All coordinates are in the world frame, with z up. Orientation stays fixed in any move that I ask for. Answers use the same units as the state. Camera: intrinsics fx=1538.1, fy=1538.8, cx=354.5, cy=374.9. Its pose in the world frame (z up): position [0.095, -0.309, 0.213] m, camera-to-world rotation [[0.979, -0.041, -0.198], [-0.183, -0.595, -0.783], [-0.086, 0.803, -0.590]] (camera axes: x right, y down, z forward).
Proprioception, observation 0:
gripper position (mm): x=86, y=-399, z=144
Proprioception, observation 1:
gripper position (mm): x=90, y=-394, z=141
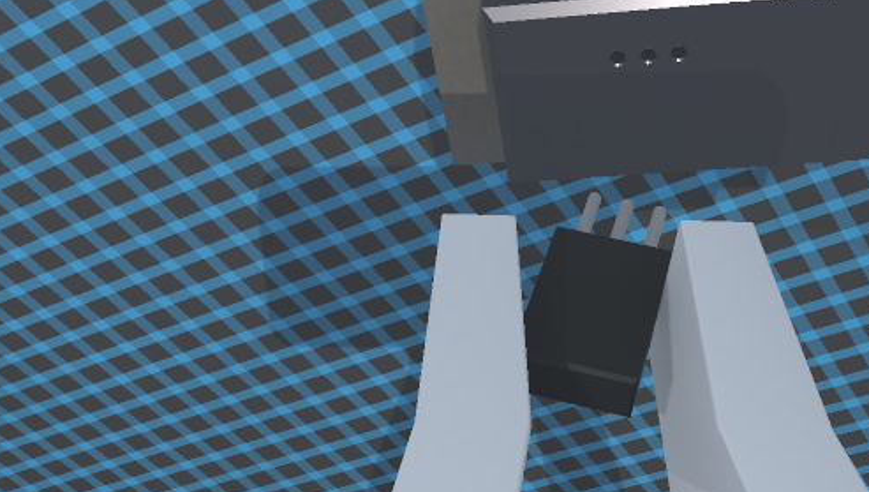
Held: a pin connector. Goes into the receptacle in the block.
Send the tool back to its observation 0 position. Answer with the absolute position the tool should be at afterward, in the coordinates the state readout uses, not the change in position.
x=86, y=-399, z=144

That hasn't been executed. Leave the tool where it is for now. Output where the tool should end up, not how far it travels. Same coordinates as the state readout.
x=90, y=-394, z=141

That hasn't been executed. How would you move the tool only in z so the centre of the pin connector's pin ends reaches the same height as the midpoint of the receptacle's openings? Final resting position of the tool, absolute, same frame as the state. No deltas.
x=90, y=-394, z=123
